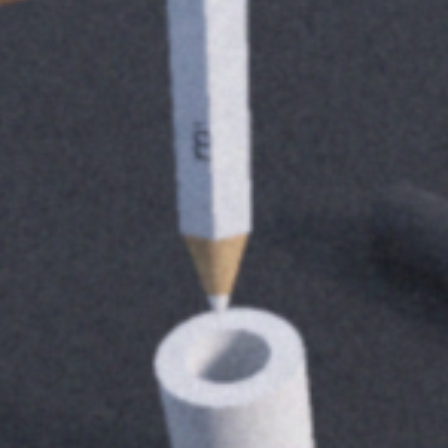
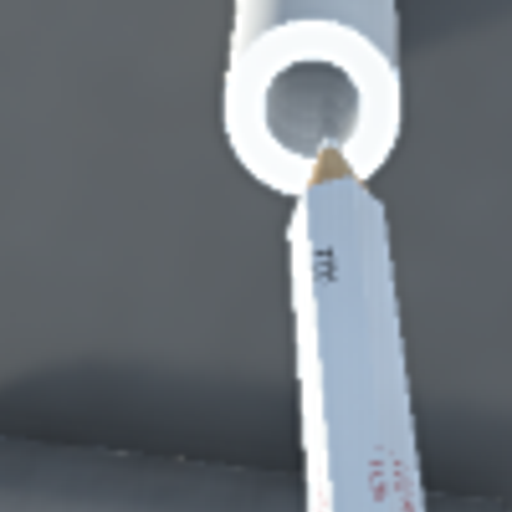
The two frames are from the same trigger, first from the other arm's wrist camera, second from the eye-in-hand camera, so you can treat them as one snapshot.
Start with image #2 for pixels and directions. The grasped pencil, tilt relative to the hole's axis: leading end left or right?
Left

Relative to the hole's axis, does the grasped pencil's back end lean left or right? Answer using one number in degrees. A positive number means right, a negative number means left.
5

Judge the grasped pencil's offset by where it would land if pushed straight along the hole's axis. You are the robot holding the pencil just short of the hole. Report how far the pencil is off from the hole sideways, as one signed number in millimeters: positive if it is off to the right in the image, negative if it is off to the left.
+2 mm

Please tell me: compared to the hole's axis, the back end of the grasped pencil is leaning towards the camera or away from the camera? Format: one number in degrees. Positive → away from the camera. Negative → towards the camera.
12

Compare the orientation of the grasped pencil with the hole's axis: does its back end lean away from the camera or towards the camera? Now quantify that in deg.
Away, 12 degrees
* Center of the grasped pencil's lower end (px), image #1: (218, 313)
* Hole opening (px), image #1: (229, 355)
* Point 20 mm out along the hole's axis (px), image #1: (204, 197)
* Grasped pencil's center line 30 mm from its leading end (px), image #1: (207, 21)
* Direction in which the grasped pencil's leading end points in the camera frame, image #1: [0.00, 0.85, 0.52]
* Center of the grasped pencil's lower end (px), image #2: (328, 140)
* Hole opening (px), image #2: (312, 108)
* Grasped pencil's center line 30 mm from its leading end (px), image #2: (355, 398)
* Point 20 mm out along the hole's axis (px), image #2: (307, 214)
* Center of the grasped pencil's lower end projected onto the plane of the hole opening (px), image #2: (328, 117)
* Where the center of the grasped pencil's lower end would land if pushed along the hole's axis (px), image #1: (224, 346)
